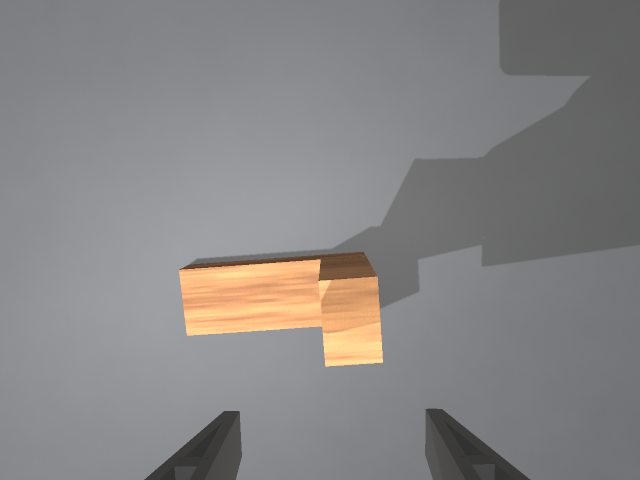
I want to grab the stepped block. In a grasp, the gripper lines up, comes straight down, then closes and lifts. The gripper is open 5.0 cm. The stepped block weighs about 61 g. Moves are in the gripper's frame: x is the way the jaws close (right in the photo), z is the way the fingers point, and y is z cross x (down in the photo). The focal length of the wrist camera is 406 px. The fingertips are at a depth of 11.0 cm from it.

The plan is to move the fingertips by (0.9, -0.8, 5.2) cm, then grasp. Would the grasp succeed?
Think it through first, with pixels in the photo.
Open fingertips: (291, 336) and (417, 334)
Their height above the table: 7.4 cm
Way in: clear.
Between the pads: nothing. They close 0.8 cm short of it.
Answer: No

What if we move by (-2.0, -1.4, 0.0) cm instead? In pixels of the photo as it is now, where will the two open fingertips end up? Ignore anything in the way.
(166, 387) and (352, 385)
